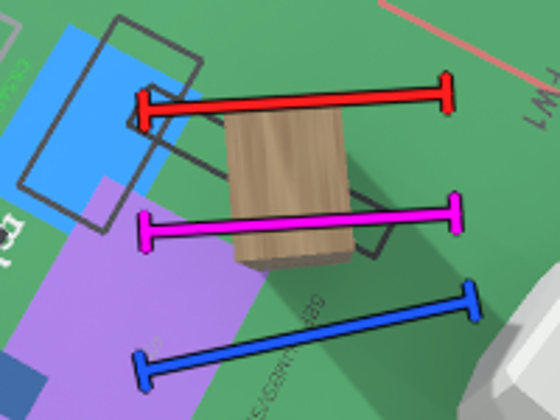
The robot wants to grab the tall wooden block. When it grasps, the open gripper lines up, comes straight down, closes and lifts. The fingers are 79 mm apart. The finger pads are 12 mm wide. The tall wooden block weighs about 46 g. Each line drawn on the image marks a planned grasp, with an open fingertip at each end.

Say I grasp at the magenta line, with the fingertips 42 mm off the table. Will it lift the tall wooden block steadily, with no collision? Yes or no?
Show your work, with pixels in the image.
Open fingertips: [145, 232] and [455, 213]
Way in: clear.
The fingers overlap it by 41 mm from their tips.
Width at the pads: 26 mm
Once gripped, the pads press on it head-on.
Weight: about 46 g
Center of mass: [293, 192], 8 mm horizontally from the middle of where it's gripped
The pads can hold that.
Answer: Yes
